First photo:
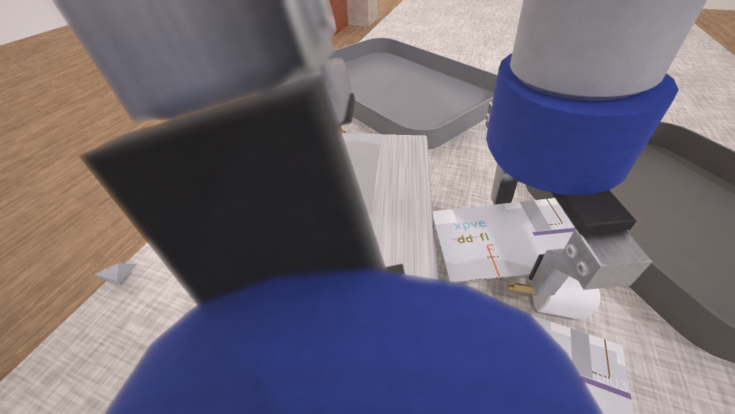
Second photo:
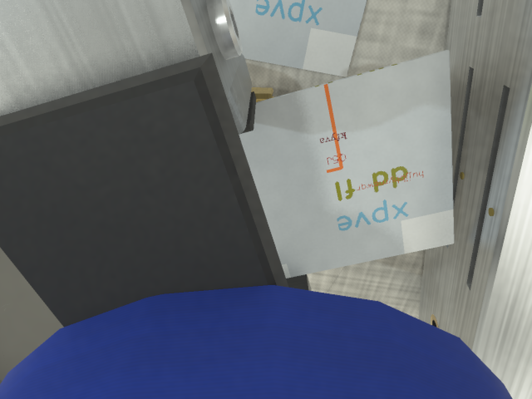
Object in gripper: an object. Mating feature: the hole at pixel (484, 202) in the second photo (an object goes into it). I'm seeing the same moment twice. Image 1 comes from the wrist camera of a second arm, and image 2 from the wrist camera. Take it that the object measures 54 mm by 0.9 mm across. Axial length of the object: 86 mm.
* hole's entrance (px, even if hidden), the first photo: (431, 224)
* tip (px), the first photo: (439, 243)
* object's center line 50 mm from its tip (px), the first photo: (521, 235)
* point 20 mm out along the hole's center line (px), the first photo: (464, 225)
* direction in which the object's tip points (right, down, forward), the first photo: [-0.99, 0.11, 0.05]
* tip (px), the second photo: (451, 159)
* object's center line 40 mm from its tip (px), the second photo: (297, 196)
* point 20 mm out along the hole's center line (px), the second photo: (398, 208)
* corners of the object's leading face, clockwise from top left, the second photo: (448, 55), (450, 56), (454, 239), (453, 237)
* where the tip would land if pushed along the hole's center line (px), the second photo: (475, 157)
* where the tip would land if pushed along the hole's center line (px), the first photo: (430, 242)
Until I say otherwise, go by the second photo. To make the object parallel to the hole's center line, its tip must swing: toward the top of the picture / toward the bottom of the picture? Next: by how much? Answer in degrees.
down, 9°
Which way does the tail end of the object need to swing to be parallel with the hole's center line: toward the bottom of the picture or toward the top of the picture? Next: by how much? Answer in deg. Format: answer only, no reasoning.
up, 9°
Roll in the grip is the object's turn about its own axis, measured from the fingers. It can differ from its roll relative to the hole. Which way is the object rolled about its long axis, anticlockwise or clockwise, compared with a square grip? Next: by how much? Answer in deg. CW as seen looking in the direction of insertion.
0°
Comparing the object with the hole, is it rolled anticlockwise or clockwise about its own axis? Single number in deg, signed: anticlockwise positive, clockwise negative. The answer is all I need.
0
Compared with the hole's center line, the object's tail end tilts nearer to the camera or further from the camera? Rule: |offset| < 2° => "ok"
ok
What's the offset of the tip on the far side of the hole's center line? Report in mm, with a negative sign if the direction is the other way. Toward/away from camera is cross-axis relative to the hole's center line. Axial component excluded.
3.4
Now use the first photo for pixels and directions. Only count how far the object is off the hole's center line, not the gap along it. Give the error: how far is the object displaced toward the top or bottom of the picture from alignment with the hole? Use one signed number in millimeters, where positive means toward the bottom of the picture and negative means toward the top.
+11.6 mm
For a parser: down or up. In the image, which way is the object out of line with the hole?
down
